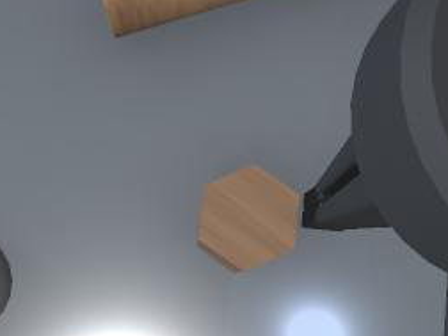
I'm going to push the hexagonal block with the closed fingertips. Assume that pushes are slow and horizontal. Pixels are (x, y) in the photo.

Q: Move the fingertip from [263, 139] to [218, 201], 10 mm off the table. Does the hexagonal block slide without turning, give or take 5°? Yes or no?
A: No
